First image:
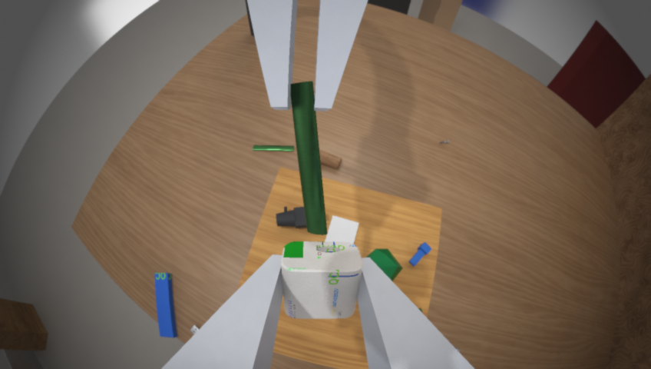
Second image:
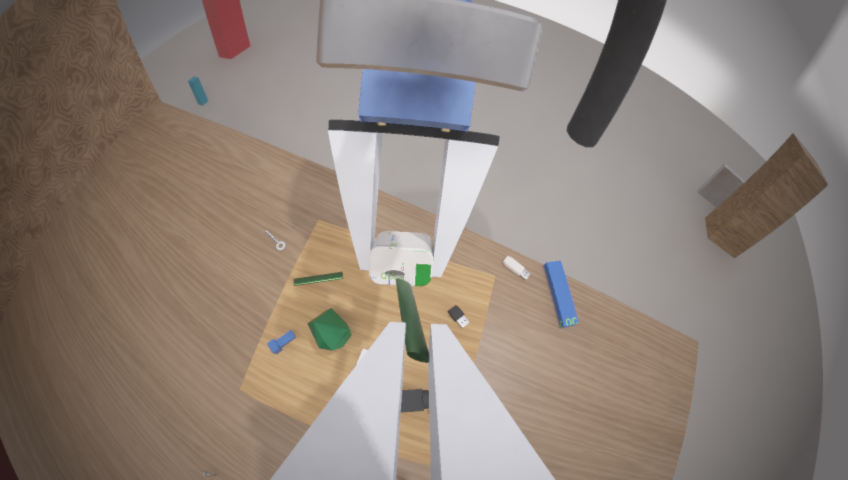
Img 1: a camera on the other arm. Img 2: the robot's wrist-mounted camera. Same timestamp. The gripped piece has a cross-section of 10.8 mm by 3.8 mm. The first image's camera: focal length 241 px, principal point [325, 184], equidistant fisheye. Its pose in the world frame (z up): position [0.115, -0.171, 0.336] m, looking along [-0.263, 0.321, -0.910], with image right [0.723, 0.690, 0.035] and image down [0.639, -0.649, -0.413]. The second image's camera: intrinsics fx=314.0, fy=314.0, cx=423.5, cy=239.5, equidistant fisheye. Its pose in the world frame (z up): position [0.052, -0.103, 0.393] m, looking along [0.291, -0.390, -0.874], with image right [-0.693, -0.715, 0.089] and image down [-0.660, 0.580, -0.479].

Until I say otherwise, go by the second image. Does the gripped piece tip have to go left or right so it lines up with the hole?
Left
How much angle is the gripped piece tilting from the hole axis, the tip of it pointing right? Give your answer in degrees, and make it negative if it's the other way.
-8
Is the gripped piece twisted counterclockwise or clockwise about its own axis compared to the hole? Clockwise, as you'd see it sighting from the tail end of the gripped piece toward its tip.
Clockwise
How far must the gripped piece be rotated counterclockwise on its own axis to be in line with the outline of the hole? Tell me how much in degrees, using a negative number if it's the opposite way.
27
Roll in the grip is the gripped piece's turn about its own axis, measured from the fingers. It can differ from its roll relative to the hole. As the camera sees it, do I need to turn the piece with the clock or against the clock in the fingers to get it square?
against
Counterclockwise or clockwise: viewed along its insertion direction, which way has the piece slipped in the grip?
It has slipped clockwise in the grip.
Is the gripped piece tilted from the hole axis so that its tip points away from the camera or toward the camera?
Away
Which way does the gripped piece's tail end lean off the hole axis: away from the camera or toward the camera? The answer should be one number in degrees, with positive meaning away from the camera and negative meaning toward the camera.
-2
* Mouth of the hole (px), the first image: [328, 249]
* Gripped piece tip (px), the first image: [317, 232]
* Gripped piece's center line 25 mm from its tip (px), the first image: [311, 184]
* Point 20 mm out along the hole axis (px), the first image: [330, 213]
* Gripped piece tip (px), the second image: [403, 283]
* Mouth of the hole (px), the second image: [394, 274]
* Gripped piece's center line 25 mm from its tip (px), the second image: [407, 303]
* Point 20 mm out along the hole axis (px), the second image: [391, 288]
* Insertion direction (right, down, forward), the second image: [-0.01, -0.30, 0.95]
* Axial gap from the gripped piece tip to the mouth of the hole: 9.1 mm
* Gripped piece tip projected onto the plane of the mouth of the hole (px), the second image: [404, 276]
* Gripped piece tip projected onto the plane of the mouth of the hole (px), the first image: [316, 247]
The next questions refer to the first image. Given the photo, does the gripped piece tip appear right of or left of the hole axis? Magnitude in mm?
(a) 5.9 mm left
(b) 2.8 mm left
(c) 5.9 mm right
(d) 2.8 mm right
a
